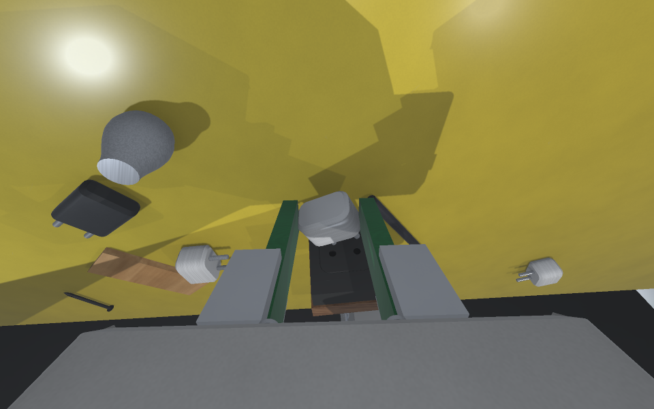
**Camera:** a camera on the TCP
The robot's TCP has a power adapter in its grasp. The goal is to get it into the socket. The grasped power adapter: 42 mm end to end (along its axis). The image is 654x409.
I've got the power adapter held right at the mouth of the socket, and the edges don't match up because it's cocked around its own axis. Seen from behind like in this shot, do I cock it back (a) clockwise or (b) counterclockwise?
b
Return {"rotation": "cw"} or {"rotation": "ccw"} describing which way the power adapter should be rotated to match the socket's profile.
{"rotation": "ccw"}
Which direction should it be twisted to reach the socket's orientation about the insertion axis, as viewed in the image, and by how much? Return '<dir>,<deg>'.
counterclockwise,4
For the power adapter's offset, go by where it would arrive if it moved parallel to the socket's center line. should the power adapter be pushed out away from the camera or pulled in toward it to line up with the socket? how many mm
pulled in toward the camera, 6.6 mm
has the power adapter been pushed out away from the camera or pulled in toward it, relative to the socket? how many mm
pushed out away from the camera, 6.6 mm
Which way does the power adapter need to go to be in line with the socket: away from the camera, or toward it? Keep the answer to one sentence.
It needs to go toward the camera.
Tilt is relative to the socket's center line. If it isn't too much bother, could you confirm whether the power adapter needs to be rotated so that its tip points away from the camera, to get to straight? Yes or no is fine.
No
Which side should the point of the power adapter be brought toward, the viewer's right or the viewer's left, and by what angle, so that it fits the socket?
The viewer's left, 24°
